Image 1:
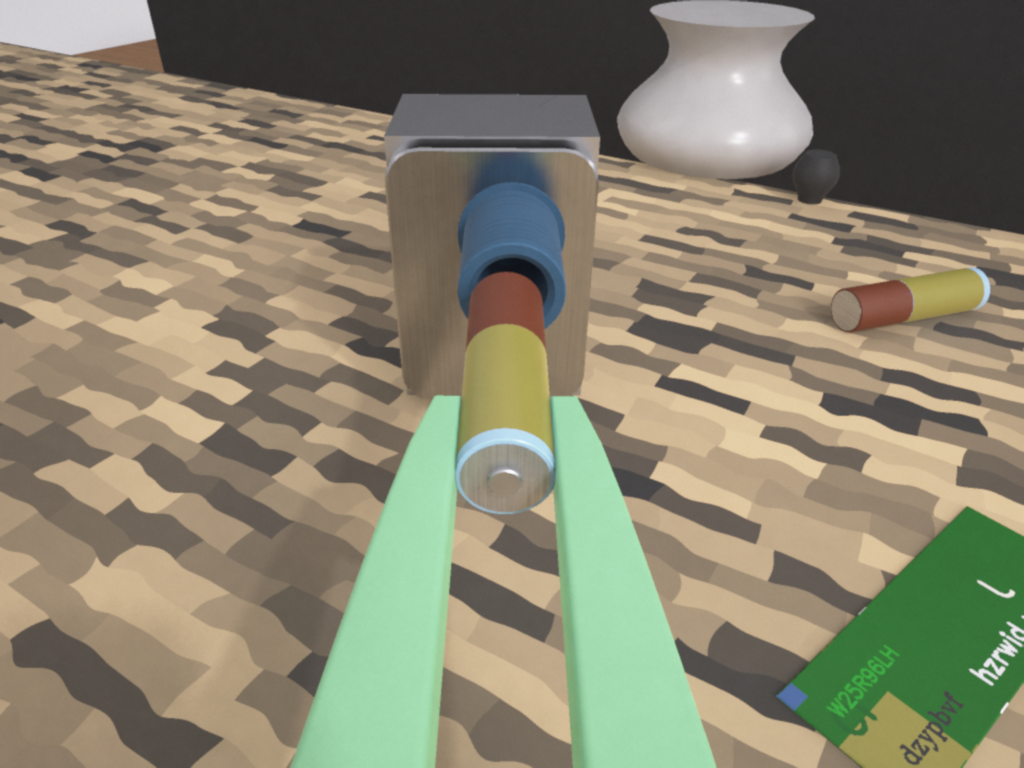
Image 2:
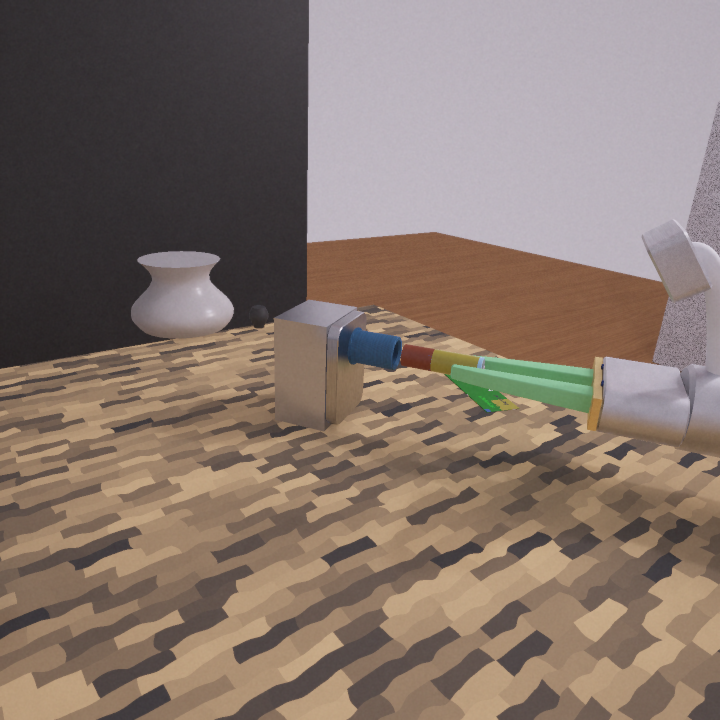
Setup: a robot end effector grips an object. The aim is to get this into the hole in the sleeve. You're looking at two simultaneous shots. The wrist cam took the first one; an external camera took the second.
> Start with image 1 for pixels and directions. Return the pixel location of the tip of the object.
(506, 304)

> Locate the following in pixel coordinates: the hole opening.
(511, 293)

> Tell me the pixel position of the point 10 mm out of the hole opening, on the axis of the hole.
(512, 312)

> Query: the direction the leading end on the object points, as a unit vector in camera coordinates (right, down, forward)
[0.00, -0.57, 0.82]

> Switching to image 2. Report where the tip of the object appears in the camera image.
(403, 354)

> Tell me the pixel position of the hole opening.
(396, 353)

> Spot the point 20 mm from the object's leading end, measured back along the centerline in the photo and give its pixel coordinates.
(427, 359)

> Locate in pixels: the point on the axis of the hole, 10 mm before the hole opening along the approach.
(408, 355)

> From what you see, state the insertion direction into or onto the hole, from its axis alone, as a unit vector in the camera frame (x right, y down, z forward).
[-0.93, -0.18, 0.33]

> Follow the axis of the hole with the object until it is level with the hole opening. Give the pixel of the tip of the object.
(396, 353)

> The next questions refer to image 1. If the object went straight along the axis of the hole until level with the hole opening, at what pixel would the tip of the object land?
(506, 292)

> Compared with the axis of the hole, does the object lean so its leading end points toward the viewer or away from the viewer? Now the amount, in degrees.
0°

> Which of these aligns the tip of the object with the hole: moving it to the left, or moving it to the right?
right
